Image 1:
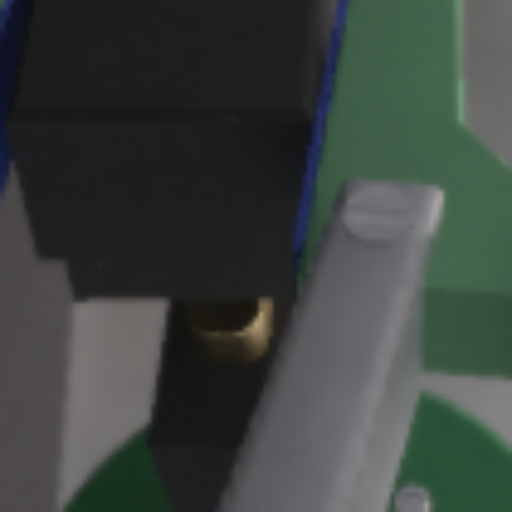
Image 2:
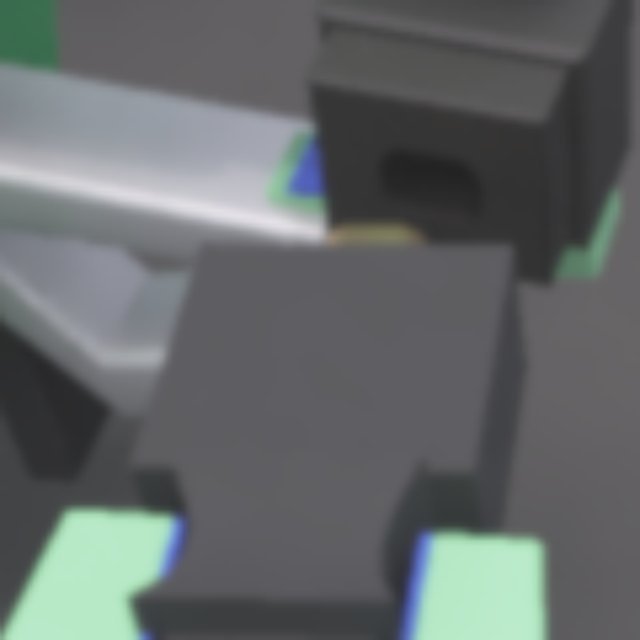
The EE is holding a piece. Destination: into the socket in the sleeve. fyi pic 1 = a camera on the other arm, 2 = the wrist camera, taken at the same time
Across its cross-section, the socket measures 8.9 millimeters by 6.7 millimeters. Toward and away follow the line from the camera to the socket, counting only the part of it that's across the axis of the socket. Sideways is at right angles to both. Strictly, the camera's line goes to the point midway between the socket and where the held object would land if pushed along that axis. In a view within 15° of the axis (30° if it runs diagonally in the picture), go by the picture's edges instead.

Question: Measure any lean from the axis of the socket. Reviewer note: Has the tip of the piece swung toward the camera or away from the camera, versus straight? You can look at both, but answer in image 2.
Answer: The tip has swung 6° away from the camera.
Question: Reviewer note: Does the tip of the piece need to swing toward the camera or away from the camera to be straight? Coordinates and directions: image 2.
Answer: The tip needs to swing 6° toward the camera.
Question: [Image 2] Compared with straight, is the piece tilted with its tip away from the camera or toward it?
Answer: It's tilted with its tip away from the camera.
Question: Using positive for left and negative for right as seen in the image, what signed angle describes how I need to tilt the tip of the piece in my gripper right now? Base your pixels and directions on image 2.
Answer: -8°
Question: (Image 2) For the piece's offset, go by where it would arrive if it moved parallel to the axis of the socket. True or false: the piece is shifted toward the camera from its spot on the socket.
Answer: True
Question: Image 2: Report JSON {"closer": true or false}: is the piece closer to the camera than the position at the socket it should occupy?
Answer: {"closer": true}
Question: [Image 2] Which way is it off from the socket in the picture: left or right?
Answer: Left
